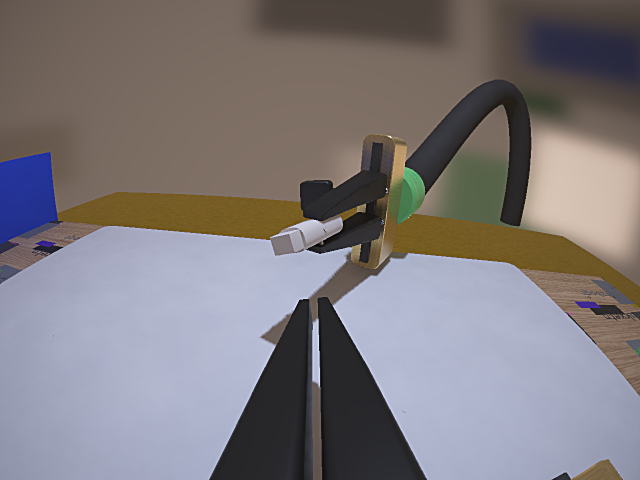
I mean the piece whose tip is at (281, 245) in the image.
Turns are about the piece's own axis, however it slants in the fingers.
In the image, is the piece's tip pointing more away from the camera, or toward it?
toward
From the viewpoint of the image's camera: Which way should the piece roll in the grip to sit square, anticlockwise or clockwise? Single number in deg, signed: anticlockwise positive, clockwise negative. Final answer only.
-22
